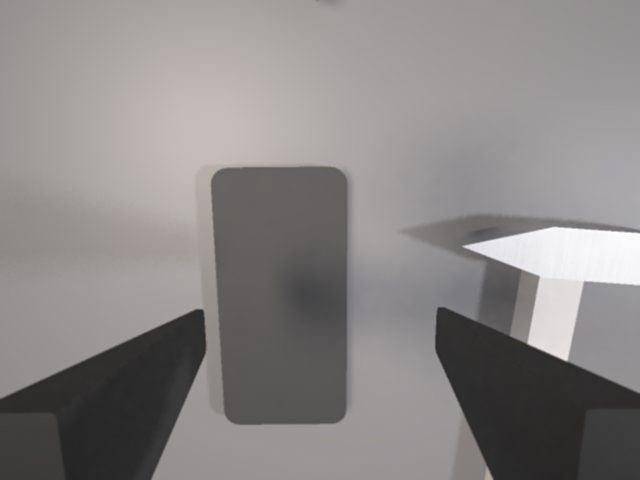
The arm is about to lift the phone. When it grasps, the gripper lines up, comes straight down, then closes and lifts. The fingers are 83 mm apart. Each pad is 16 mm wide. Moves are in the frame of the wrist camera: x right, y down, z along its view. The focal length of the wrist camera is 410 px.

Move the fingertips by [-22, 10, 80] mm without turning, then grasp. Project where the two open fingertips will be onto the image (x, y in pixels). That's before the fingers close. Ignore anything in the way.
[206, 316] and [355, 315]

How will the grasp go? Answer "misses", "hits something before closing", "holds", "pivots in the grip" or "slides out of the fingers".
misses
